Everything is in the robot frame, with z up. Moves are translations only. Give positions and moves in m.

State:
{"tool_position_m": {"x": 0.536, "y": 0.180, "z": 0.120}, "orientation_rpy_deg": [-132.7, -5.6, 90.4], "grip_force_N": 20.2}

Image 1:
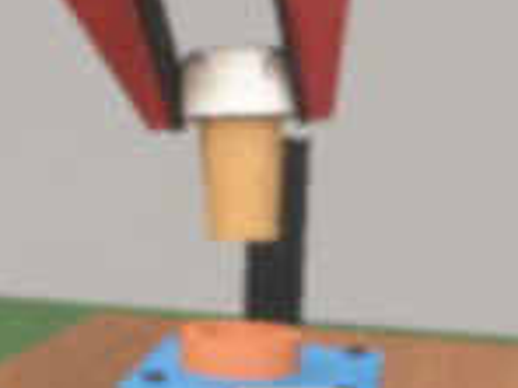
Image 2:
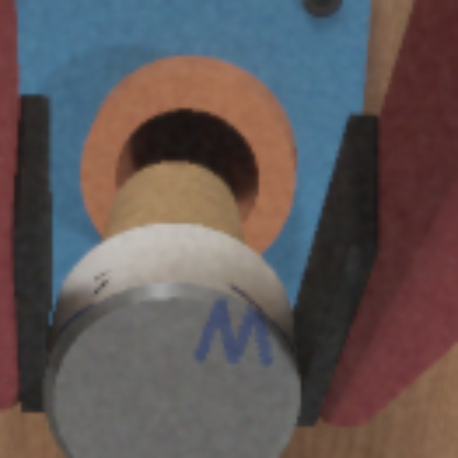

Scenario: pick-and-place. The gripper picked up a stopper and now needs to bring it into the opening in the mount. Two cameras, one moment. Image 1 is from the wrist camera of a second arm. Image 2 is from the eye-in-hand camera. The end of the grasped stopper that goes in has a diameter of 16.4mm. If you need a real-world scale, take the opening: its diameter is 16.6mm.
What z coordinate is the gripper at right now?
0.120
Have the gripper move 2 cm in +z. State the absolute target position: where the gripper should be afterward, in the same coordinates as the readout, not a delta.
{"x": 0.536, "y": 0.180, "z": 0.140}
